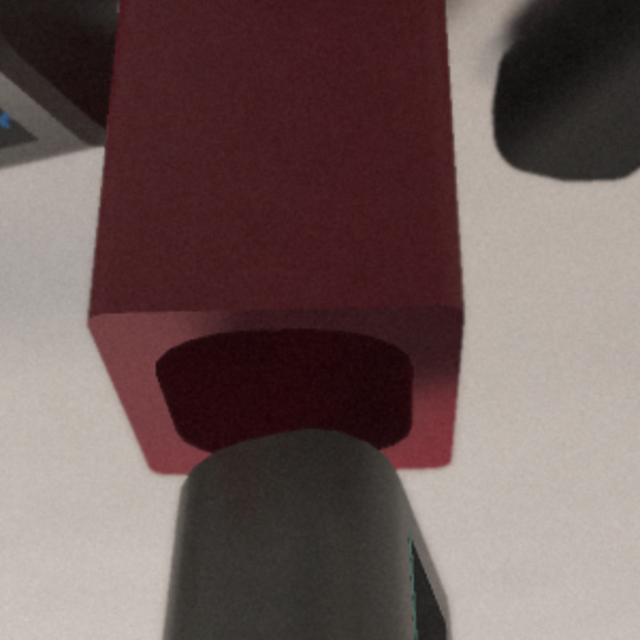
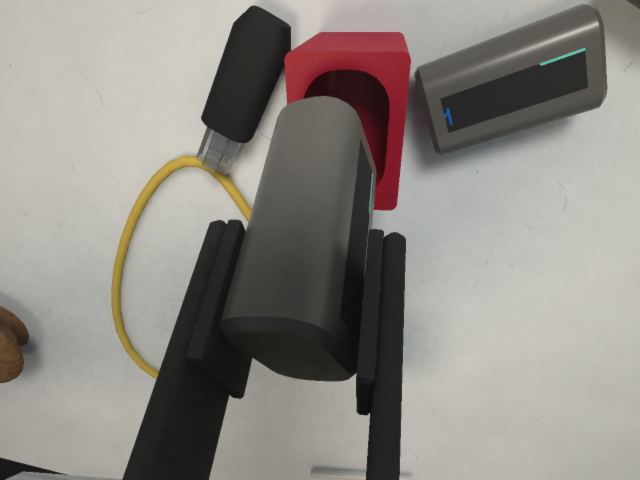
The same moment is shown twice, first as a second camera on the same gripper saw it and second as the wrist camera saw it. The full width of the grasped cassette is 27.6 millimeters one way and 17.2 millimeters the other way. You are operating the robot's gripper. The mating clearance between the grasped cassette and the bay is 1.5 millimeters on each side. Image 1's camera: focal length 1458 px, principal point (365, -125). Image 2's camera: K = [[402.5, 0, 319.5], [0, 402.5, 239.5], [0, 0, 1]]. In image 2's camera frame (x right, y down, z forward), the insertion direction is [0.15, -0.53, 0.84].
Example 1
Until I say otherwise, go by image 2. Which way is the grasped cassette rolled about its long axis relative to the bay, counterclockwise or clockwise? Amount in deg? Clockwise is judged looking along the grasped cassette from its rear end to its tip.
counterclockwise, 15 degrees
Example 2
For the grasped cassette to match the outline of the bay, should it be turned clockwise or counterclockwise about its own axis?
clockwise
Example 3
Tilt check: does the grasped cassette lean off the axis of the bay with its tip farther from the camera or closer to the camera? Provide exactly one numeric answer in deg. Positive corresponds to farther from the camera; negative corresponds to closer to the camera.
-25
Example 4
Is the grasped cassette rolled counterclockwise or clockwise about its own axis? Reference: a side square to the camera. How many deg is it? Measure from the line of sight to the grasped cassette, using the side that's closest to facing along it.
counterclockwise, 25 degrees
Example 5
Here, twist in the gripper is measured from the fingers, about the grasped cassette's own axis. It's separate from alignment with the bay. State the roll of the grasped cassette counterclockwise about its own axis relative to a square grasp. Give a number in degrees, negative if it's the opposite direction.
15
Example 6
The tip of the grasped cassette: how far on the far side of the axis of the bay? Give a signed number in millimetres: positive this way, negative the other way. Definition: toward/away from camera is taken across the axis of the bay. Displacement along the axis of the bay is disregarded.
-1
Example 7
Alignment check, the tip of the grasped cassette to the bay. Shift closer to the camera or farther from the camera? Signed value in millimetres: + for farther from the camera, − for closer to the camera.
1
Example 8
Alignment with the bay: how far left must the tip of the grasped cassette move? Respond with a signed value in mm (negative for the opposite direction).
-3
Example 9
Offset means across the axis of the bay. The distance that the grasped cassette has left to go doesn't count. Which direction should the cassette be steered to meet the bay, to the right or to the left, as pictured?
It should be steered to the right.
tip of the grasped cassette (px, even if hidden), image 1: (317, 546)
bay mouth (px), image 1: (289, 401)
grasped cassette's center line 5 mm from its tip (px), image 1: (317, 602)
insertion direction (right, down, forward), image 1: [-0.02, -0.78, 0.63]
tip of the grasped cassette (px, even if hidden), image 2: (330, 145)
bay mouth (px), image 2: (345, 137)
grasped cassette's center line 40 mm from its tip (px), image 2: (300, 320)
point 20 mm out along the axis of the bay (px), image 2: (335, 169)
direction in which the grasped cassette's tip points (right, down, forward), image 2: [0.14, -0.84, 0.53]
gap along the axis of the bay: 11 mm
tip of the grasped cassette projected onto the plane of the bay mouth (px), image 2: (335, 130)
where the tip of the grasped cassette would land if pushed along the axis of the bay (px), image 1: (318, 407)
